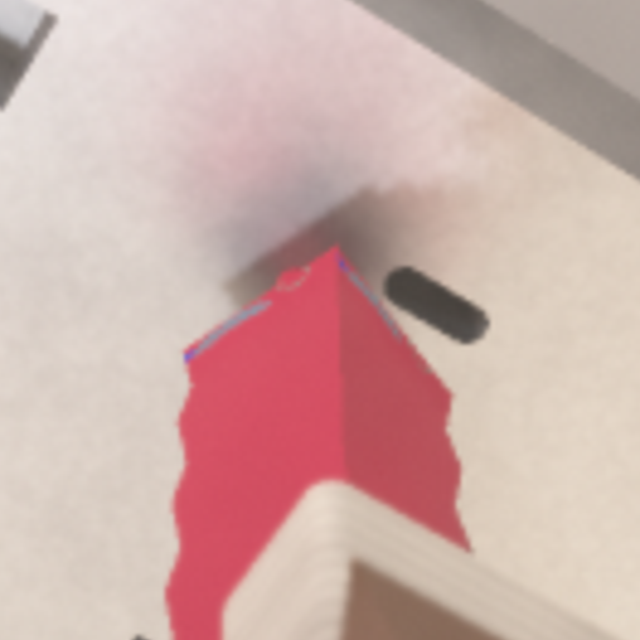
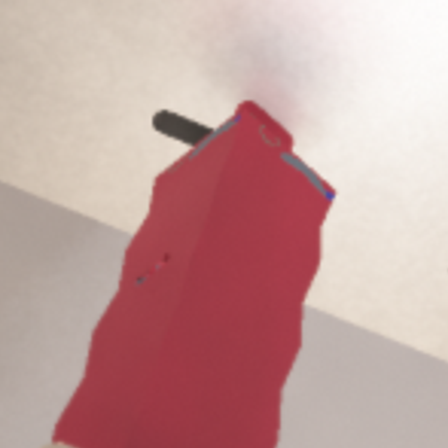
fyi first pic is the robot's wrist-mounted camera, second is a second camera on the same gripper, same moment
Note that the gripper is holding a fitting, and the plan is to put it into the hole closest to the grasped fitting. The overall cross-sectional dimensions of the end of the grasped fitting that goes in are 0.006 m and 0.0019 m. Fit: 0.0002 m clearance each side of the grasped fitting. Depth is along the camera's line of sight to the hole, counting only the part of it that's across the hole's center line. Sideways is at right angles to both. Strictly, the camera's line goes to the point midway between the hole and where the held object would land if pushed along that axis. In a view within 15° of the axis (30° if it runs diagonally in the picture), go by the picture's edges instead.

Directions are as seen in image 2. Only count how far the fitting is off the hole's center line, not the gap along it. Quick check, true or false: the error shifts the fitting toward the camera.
True
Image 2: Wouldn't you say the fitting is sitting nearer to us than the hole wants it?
Yes
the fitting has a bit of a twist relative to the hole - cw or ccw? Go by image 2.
cw
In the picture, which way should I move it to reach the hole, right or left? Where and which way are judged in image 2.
left
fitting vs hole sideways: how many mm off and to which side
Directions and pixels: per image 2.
6 mm, right
